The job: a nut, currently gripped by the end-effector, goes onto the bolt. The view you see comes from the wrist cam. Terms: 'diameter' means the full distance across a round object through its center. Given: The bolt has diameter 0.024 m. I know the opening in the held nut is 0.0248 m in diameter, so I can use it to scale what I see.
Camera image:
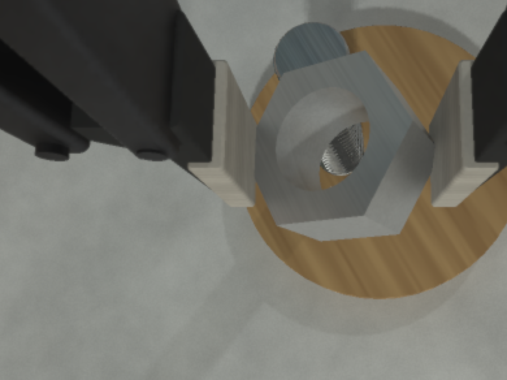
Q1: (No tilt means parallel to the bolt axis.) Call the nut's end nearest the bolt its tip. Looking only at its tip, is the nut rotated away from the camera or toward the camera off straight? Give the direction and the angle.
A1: Toward the camera, 9°

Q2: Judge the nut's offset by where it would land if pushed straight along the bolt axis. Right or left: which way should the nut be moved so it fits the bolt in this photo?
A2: left

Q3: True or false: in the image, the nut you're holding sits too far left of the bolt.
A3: False

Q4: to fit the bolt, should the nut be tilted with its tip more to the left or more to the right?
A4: left

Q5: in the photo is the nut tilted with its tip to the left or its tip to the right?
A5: right

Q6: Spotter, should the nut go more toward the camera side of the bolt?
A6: No
